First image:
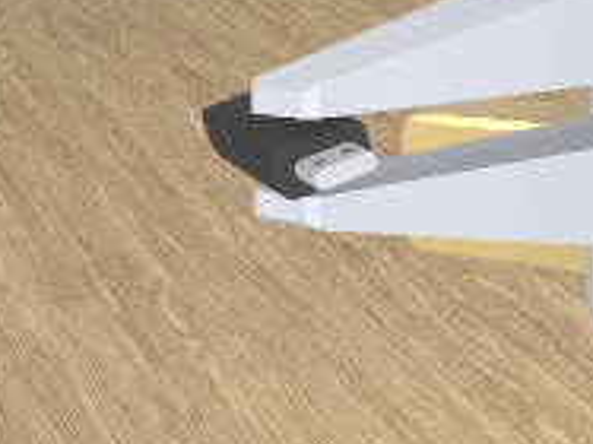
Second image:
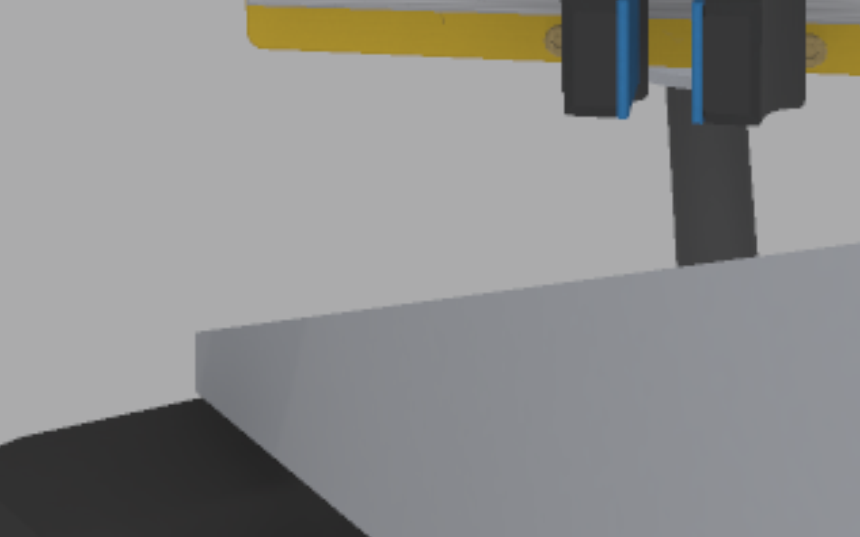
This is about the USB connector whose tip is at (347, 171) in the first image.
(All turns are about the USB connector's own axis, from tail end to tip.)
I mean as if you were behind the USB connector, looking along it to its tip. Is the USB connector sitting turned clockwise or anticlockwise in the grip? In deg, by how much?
Clockwise, 18 deg

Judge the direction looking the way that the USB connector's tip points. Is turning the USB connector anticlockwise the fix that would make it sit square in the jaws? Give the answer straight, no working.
Yes

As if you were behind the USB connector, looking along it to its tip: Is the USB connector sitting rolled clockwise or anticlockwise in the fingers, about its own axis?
Clockwise
